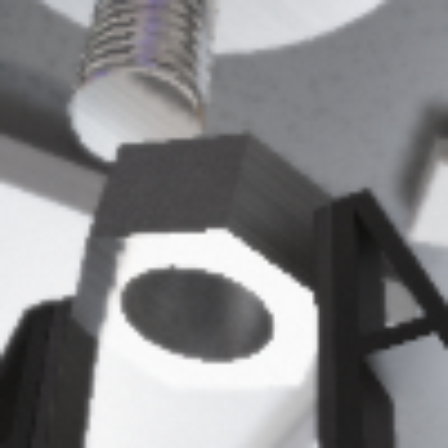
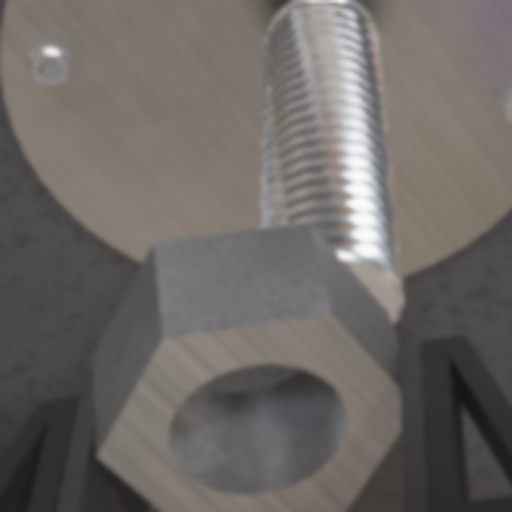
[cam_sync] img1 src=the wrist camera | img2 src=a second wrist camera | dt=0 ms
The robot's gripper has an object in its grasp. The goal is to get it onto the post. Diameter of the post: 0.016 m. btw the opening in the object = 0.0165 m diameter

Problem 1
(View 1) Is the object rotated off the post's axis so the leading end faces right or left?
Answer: Right

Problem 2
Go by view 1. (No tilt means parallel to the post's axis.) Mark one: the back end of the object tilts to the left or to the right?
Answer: left

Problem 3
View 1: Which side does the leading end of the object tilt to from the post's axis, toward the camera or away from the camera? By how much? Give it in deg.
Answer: Toward, 5 degrees

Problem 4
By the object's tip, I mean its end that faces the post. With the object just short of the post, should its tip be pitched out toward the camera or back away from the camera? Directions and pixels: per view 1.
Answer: Back away from the camera

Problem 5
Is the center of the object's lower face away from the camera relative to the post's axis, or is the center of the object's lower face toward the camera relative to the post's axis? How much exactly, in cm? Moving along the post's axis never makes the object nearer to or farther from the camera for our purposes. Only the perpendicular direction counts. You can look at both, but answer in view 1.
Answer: Away, 0.3 cm

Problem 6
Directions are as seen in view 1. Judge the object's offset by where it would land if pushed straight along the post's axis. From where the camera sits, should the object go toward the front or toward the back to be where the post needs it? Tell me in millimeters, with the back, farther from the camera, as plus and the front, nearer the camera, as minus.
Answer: -3 mm
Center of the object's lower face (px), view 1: [222, 218]
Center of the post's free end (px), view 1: [136, 121]
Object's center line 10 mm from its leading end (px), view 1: [203, 289]
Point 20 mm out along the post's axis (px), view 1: [113, 248]
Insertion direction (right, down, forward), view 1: [0.04, -0.58, 0.81]
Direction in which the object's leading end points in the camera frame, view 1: [0.17, -0.63, 0.76]
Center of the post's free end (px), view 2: [331, 308]
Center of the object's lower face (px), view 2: [242, 331]
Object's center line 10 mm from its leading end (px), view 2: [254, 403]
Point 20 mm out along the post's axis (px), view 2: [335, 451]
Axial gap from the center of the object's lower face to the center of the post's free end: 1.1 cm
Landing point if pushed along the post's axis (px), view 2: [245, 260]
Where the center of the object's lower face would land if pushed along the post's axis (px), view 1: [228, 153]
